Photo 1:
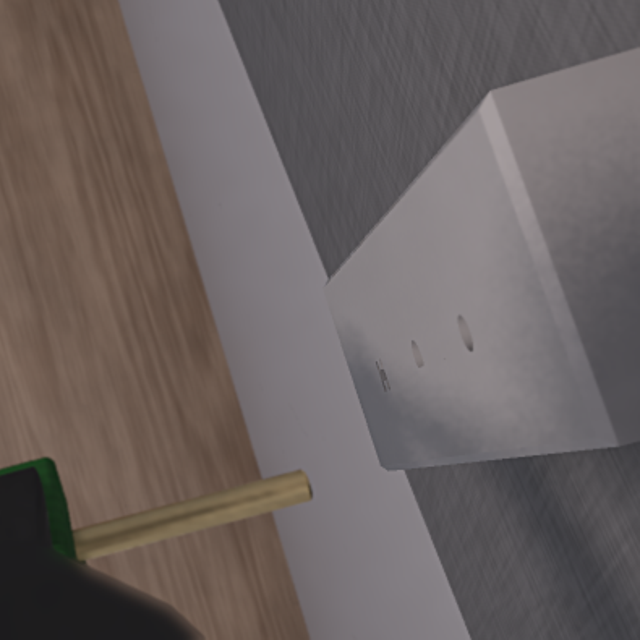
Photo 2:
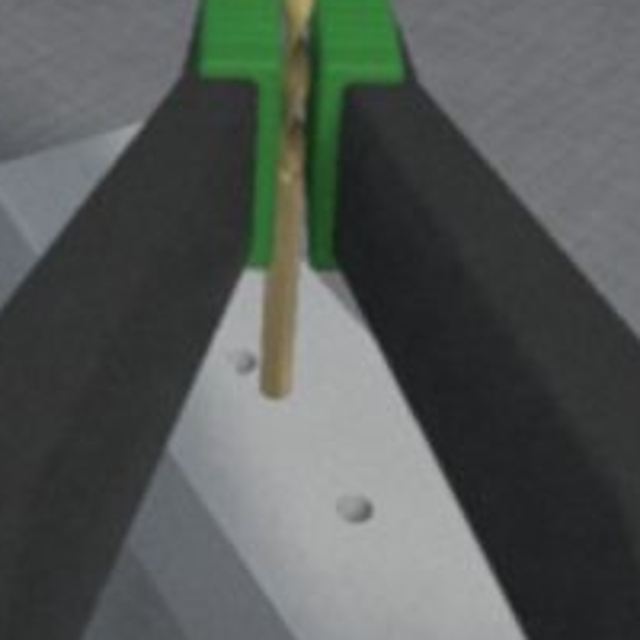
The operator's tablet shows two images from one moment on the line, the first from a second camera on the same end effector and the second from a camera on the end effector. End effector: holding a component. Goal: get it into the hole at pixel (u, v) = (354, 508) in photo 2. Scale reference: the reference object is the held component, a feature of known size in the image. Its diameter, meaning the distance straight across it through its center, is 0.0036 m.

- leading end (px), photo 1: (308, 484)
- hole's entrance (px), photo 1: (465, 333)
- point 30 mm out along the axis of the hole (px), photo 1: (199, 406)
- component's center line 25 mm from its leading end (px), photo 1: (88, 542)
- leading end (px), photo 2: (275, 390)
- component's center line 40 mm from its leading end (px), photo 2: (292, 63)
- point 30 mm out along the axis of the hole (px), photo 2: (371, 292)
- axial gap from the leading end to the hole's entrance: 21.0 mm
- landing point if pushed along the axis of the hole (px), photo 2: (267, 542)
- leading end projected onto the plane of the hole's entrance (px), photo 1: (498, 433)
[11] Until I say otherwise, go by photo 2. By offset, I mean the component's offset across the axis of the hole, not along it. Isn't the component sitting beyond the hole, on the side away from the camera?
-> No
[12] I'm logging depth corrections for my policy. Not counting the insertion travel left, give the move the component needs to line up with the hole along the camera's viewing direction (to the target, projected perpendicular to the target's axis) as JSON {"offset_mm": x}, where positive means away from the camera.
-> {"offset_mm": 5.9}
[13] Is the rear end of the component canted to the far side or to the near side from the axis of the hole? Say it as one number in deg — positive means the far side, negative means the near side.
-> 0
